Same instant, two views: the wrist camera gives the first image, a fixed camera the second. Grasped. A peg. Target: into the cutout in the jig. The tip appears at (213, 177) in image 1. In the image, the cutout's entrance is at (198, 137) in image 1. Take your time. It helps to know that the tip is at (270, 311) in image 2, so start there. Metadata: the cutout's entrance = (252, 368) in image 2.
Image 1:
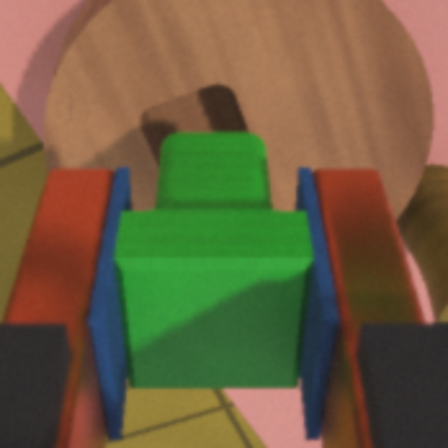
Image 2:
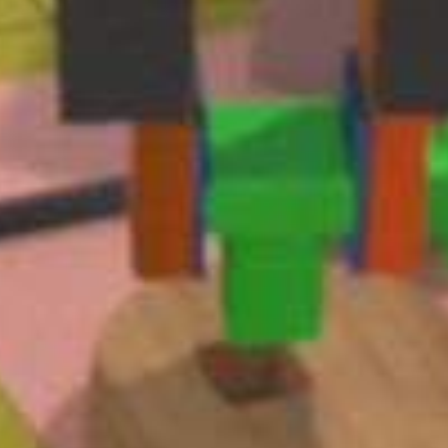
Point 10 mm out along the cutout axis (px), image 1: (202, 167)
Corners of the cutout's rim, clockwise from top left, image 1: (133, 113), (229, 78), (259, 161), (169, 191)
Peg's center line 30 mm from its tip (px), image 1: (213, 310)
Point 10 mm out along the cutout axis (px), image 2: (259, 319)
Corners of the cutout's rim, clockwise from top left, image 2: (185, 346), (279, 330), (320, 390), (225, 407)
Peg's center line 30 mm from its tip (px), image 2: (274, 160)
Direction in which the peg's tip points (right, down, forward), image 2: [0.02, 0.80, 0.60]
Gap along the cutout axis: 12.1 mm
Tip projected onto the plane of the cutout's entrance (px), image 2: (262, 371)
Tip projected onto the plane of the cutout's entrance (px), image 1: (207, 140)
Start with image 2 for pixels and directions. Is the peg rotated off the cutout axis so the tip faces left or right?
Right
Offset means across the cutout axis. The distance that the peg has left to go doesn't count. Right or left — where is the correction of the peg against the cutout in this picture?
Left
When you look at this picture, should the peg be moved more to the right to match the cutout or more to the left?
left
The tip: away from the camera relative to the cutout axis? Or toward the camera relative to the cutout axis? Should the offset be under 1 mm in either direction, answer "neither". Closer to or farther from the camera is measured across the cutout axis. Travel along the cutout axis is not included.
neither
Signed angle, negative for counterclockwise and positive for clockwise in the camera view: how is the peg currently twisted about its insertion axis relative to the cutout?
19°
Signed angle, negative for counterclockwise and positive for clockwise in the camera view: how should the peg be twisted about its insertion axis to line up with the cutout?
-19°
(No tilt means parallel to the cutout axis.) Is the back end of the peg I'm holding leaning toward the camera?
Yes.
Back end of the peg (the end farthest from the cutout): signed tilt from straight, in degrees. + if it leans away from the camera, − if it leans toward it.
-3°
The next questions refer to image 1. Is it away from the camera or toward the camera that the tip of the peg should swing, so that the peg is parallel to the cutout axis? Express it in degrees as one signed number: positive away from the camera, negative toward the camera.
1
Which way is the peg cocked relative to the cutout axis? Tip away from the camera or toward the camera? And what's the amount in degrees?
Toward, 1 deg
